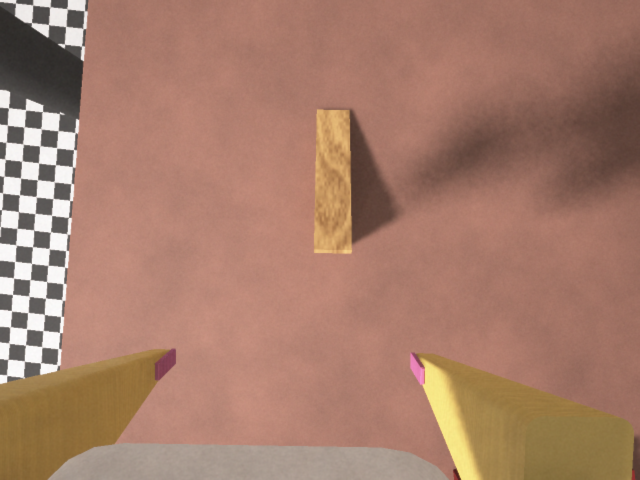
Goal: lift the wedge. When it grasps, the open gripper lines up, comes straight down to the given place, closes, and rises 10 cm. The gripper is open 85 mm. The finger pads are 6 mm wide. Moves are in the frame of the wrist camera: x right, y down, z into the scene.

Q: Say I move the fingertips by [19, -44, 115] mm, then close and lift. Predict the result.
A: It's held firmly, and lifts cleanly.

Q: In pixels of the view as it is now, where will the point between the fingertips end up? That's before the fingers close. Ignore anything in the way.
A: [334, 237]
